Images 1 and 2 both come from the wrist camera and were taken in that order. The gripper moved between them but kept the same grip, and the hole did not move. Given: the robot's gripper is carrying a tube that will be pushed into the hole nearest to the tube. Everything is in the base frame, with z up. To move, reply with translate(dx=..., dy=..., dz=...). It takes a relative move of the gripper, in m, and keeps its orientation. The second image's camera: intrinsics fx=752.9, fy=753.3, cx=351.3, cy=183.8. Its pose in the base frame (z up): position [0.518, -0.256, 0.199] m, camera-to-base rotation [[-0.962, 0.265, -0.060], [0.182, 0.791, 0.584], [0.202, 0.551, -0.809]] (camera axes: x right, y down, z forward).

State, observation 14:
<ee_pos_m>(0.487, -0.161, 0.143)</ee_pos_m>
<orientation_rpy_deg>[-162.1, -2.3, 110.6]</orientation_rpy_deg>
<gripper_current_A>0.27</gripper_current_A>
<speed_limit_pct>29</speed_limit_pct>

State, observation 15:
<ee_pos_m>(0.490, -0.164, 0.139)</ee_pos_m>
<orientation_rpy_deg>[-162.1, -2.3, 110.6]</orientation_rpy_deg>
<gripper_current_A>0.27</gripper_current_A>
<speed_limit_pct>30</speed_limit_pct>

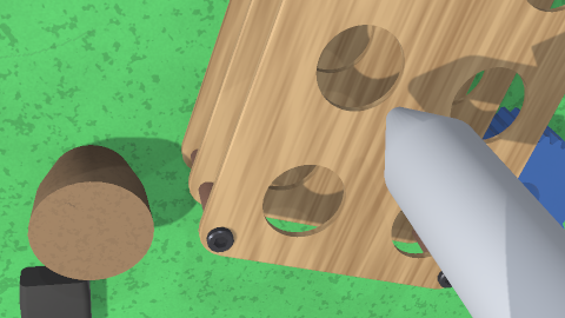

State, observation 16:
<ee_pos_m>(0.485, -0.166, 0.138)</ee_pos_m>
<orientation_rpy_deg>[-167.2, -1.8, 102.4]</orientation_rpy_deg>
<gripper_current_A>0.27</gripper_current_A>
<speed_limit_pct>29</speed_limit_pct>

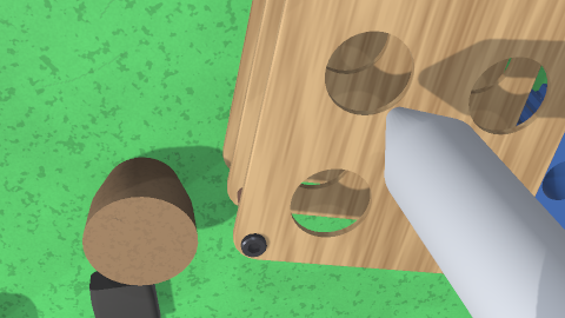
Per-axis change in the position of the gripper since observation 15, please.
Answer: (-0.005, -0.002, -0.001)

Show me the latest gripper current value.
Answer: 0.27 A

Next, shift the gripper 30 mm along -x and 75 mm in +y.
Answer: translate(dx=-0.030, dy=0.075, dz=0.000)
